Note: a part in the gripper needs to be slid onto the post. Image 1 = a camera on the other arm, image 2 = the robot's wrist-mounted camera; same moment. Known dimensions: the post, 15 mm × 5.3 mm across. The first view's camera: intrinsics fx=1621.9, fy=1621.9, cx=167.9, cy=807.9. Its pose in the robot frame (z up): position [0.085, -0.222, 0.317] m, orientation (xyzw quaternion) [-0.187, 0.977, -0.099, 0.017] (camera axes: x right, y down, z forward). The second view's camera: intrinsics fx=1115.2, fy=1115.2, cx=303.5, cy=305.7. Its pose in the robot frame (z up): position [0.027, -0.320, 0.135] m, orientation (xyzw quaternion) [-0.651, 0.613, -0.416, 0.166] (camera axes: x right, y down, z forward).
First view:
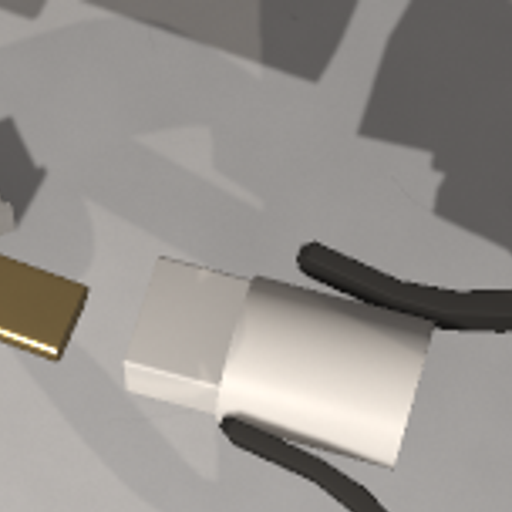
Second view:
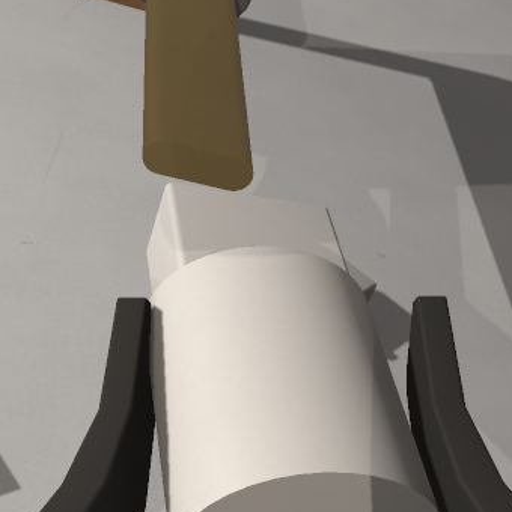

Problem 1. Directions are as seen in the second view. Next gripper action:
Swing the part's back end 5 degrees left, pivoting on its leading end. Move the part 4.5 mm left and 2.4 mm closer to the camera. Then slide it straight on.
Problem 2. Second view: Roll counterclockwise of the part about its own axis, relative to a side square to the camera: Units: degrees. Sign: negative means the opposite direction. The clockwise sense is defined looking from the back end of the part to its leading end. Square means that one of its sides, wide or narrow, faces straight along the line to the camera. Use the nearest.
-26
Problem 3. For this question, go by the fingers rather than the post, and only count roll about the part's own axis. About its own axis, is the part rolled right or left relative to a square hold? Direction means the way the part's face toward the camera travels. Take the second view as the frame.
Right
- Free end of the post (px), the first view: (72, 324)
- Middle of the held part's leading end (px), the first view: (141, 323)
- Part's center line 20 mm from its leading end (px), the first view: (250, 352)
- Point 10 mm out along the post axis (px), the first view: (125, 343)
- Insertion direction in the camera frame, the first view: [-0.93, -0.36, 0.07]
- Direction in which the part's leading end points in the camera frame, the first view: [-0.96, -0.28, 0.08]
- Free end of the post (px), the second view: (198, 166)
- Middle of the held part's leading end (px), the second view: (237, 230)
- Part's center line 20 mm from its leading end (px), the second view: (262, 336)
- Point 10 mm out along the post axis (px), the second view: (200, 211)
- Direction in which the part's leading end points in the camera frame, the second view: [-0.18, -0.66, 0.73]
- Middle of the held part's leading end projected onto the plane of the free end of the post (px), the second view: (233, 179)
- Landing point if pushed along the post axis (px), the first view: (83, 302)
